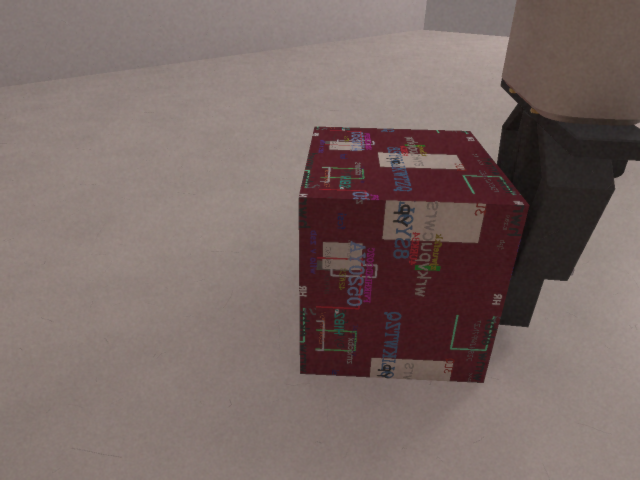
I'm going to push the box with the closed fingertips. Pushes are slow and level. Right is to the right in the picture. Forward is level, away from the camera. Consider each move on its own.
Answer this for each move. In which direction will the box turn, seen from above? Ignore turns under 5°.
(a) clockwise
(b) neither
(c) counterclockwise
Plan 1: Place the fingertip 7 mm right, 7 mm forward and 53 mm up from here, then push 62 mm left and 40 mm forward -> c
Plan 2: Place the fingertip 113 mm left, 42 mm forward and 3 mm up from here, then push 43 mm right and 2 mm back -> a
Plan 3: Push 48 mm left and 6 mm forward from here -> b
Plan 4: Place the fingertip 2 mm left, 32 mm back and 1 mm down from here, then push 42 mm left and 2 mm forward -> a
